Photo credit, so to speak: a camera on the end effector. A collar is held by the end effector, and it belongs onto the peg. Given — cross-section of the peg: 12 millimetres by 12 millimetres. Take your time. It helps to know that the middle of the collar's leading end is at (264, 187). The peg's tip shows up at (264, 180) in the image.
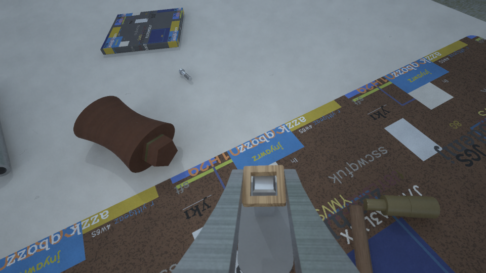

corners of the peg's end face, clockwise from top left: (254, 172), (272, 172), (273, 189), (254, 189)
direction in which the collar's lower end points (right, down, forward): [0.12, 0.61, 0.78]
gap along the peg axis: 0.9 mm
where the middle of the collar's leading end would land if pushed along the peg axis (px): (264, 188)
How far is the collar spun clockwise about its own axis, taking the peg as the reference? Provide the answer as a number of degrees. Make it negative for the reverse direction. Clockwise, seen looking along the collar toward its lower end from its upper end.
0
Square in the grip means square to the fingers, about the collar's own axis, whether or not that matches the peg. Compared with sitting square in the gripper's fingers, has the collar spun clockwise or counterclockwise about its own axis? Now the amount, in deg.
0°
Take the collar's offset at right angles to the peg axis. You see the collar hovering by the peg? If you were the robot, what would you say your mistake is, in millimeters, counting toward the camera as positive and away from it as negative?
+4.1 mm
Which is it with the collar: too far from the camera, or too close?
Too close to the camera, 4.1 mm.
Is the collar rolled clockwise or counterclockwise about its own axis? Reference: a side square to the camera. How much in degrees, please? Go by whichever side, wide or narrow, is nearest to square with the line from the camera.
6° clockwise
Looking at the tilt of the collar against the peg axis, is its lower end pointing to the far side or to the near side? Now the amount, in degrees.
1° to the near side
